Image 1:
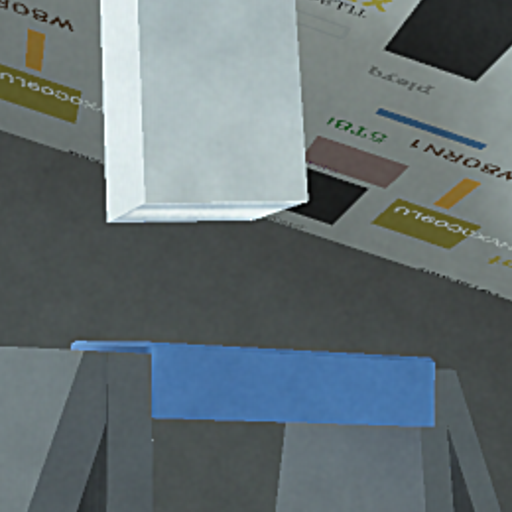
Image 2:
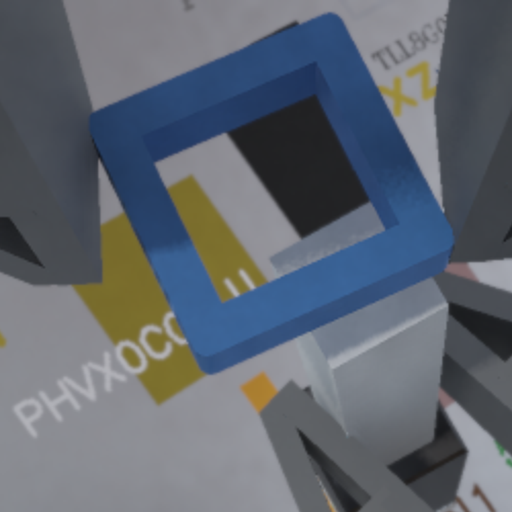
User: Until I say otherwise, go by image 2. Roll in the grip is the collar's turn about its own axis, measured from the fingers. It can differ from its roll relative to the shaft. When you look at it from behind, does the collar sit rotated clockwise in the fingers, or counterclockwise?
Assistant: counterclockwise
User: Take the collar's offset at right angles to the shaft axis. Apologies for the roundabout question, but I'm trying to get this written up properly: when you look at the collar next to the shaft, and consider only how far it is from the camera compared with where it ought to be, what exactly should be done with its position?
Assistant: Move it closer to the camera
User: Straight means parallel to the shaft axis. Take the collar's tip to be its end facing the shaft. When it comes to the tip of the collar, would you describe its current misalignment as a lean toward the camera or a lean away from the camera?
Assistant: Toward
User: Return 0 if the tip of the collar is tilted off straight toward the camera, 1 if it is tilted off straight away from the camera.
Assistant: 0
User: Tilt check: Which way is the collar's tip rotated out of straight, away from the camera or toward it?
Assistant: The tip is rotated 3° toward the camera.
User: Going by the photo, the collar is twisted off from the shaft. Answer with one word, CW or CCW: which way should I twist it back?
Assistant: CCW
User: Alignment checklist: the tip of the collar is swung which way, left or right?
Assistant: left
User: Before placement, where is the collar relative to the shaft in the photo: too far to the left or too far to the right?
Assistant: It's too far to the left.
